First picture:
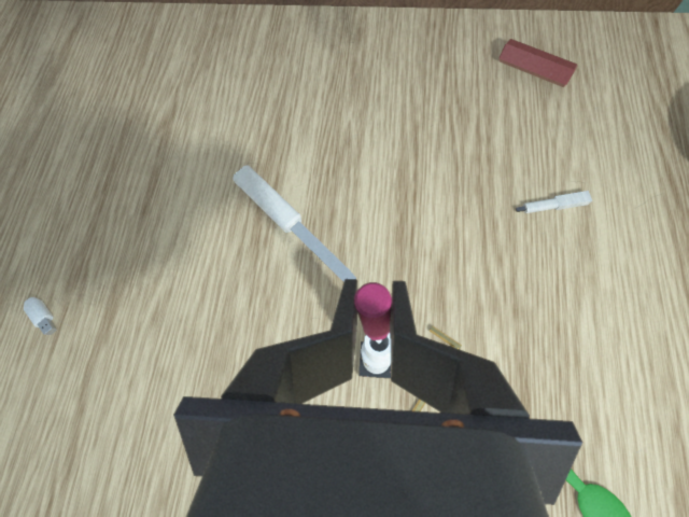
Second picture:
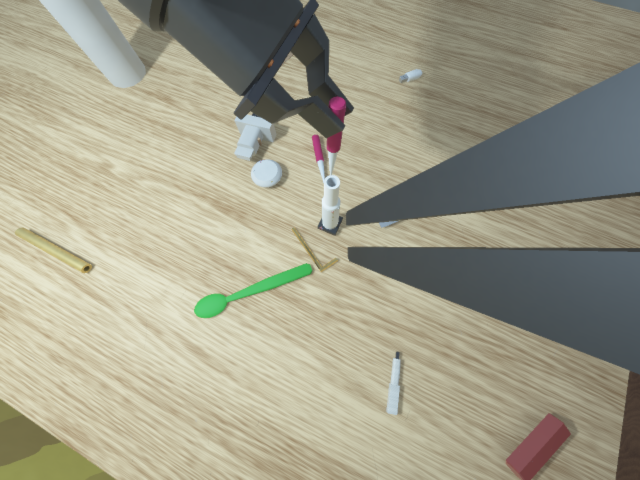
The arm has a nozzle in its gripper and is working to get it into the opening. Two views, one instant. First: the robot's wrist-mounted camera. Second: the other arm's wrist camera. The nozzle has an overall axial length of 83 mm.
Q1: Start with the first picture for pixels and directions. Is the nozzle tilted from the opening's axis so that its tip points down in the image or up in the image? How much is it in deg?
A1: 1° down
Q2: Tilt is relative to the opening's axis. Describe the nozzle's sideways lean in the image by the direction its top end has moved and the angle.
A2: Left, 2°
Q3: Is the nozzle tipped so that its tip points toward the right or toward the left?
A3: Its tip points toward the right.
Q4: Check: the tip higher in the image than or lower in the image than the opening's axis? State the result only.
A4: lower
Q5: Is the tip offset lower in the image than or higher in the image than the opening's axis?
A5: lower
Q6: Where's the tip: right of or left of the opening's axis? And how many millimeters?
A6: 0.4 mm left
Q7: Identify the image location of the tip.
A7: [379, 341]
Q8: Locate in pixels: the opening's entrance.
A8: [379, 341]
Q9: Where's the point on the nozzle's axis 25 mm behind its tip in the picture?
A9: [377, 332]
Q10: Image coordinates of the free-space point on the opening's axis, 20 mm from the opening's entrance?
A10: [380, 336]
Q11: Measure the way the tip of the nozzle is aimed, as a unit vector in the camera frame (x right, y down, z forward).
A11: [0.10, 0.35, 0.93]
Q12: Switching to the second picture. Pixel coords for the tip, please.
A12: [330, 174]
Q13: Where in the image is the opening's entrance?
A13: [331, 182]
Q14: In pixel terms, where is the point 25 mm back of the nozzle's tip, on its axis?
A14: [332, 158]
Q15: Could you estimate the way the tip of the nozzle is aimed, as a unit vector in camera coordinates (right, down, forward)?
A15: [-0.02, 0.35, 0.94]
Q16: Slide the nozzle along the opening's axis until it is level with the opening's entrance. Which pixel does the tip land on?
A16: [330, 181]
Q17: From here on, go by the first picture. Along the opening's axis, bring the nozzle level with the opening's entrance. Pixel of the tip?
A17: [378, 344]
